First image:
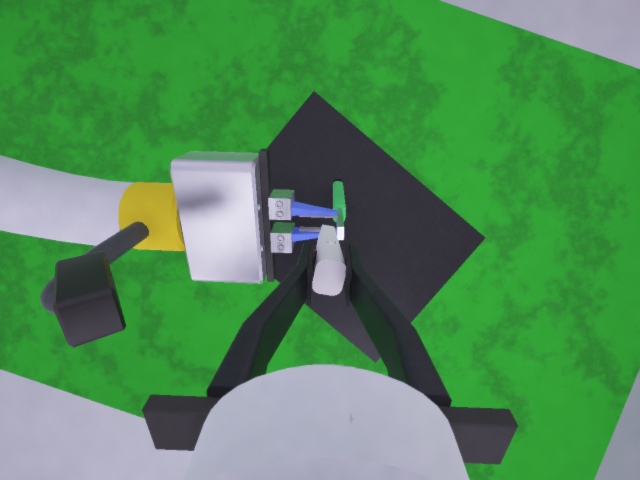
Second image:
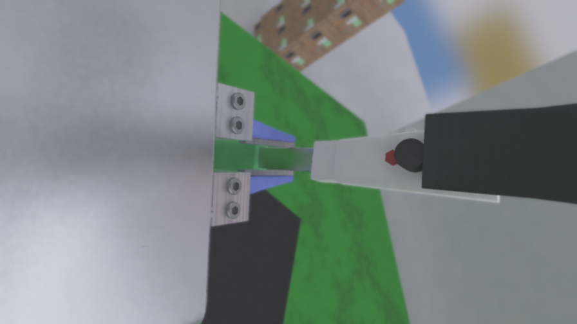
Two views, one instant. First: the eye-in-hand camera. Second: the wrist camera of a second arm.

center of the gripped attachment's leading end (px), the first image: (326, 234)
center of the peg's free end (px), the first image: (340, 233)
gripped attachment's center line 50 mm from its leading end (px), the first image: (328, 268)
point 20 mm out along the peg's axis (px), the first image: (341, 245)
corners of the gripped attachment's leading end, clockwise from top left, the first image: (322, 224), (334, 226), (330, 245), (318, 242)
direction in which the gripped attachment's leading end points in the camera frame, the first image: [-0.01, -0.41, 0.91]
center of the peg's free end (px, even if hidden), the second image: (328, 160)
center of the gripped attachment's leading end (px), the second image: (317, 162)
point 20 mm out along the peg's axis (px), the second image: (372, 162)
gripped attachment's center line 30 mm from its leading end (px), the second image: (392, 162)
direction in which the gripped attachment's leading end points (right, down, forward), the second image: [-0.81, -0.01, 0.58]
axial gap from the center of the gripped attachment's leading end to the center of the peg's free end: 1.4 mm
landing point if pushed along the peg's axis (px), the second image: (314, 161)
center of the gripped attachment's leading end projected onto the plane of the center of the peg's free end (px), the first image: (326, 234)
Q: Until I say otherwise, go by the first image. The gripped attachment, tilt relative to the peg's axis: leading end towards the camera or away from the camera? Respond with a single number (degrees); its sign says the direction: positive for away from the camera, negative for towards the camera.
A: +2
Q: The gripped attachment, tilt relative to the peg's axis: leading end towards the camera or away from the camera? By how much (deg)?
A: away, 2°
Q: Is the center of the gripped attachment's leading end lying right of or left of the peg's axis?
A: left
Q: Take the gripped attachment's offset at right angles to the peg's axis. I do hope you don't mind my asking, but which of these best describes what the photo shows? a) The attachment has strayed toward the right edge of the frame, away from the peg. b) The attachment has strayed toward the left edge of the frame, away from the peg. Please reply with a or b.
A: b
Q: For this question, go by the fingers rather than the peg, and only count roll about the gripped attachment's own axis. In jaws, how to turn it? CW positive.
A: -10°
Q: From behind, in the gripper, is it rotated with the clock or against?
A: with
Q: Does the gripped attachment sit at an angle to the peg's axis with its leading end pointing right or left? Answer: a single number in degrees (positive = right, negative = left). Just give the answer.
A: -2
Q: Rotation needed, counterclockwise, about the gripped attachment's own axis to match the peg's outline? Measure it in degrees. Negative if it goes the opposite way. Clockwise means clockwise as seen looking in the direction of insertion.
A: +10
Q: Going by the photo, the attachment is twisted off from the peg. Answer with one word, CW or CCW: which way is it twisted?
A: CW
